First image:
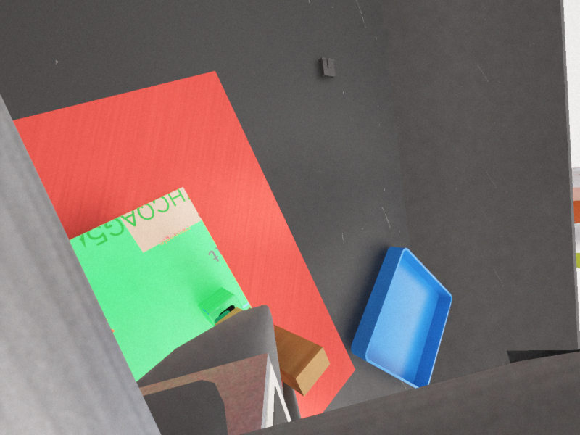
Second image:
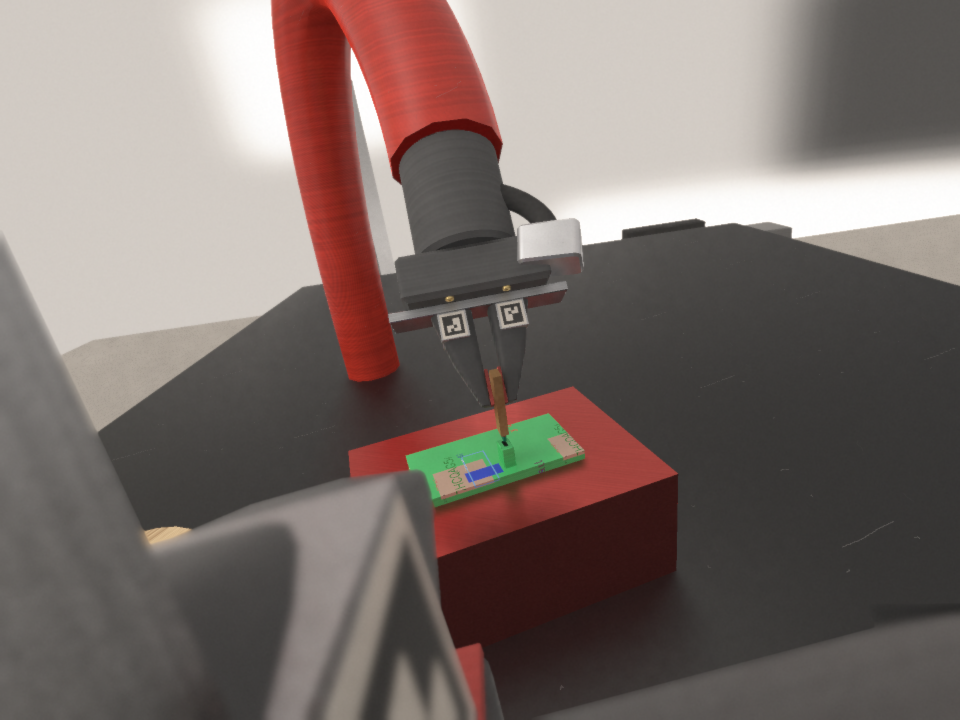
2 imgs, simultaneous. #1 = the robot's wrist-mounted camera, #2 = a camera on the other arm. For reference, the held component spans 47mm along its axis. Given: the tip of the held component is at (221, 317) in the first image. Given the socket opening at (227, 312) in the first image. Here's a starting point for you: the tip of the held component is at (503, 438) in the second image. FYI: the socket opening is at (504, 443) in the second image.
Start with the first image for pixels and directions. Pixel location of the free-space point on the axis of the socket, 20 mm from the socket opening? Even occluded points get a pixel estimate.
(251, 330)

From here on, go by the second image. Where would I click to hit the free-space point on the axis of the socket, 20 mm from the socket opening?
(500, 415)

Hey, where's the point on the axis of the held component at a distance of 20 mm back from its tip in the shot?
(500, 412)

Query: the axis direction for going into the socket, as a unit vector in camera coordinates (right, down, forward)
[0.15, 0.90, 0.40]

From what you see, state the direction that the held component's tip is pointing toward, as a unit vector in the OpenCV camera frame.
[0.13, 0.87, 0.47]

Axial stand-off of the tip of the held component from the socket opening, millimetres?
1.9 mm

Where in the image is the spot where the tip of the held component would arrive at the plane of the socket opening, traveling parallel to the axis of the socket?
(504, 441)

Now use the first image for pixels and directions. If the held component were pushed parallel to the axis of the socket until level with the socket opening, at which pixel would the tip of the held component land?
(220, 316)

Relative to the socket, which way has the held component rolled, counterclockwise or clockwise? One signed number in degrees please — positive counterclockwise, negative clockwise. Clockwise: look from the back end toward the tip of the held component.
-3.4

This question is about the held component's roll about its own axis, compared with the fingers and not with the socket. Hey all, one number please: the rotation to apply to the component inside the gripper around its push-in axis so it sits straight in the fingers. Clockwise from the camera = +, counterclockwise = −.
6.0°

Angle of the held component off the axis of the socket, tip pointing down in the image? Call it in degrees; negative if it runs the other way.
+2.0

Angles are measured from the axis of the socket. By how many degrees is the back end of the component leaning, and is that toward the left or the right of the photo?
4.2°, toward the right.

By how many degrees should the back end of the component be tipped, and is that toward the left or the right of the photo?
4.2°, toward the left.

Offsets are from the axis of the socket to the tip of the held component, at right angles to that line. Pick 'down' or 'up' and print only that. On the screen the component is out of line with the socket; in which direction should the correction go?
up

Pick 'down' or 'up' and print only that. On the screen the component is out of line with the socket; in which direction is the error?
down

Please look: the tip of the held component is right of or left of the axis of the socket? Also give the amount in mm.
2.7 mm left

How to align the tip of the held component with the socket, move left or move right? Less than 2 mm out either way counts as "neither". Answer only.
right
